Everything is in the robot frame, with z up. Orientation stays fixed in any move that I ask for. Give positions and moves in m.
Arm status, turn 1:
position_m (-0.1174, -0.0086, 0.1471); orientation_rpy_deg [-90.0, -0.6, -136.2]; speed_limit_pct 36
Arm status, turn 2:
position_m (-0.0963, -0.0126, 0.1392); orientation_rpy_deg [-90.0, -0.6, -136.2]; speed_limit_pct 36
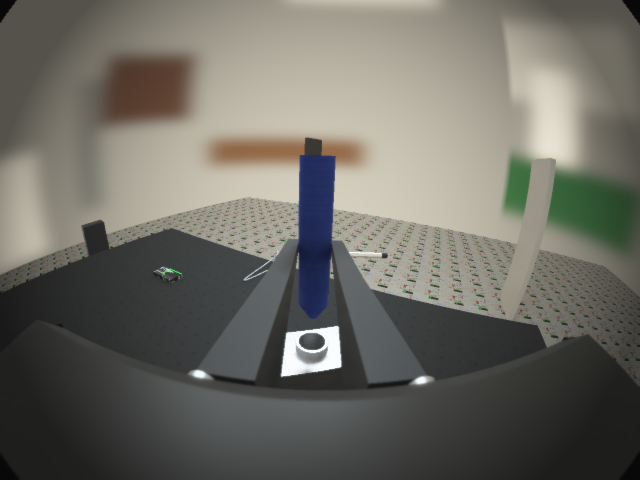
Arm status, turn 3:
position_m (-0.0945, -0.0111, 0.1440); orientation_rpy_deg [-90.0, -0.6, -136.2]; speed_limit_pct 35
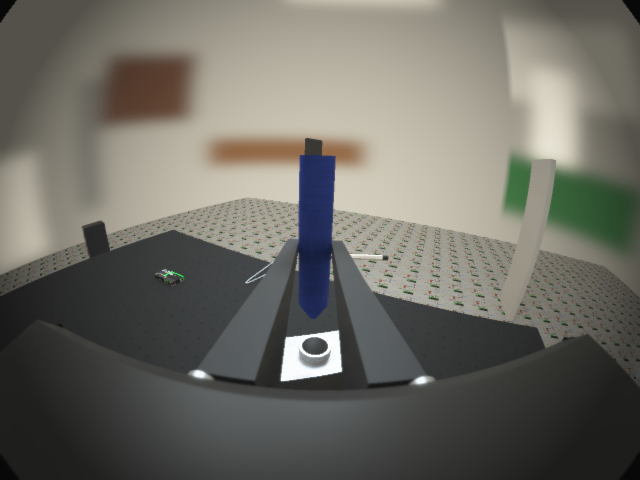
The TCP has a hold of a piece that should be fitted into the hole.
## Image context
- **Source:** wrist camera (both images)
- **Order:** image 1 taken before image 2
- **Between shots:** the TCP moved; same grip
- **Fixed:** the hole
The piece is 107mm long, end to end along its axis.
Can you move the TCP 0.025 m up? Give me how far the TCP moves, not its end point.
(0.0000, 0.0000, 0.0250)
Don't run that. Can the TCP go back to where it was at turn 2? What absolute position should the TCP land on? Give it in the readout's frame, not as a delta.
(-0.0963, -0.0126, 0.1392)
